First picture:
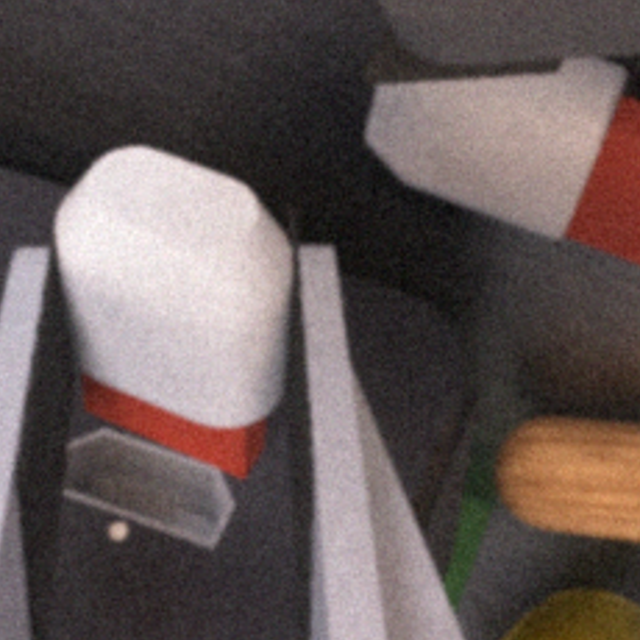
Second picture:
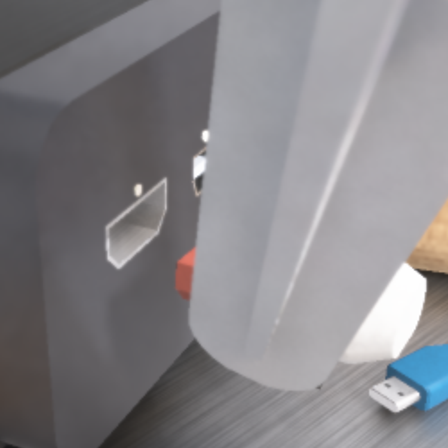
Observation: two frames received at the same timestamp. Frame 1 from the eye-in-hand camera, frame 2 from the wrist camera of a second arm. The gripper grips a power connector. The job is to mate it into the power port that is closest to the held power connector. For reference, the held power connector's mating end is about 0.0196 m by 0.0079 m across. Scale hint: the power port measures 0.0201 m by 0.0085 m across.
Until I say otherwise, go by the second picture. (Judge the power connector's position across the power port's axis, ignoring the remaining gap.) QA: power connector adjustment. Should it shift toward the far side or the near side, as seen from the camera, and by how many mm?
Far side, 3.7 mm

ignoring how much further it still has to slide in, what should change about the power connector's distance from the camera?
make it farther

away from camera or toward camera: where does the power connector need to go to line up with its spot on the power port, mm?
away from camera, 3.7 mm

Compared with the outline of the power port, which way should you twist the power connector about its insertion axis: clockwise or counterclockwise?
Twist it counterclockwise.

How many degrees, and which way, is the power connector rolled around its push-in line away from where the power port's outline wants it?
5° clockwise.

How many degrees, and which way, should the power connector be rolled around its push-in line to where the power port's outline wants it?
5° counterclockwise.

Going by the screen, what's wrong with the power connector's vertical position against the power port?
It's low

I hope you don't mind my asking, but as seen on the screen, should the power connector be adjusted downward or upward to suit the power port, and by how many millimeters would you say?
Upward, 3.3 mm
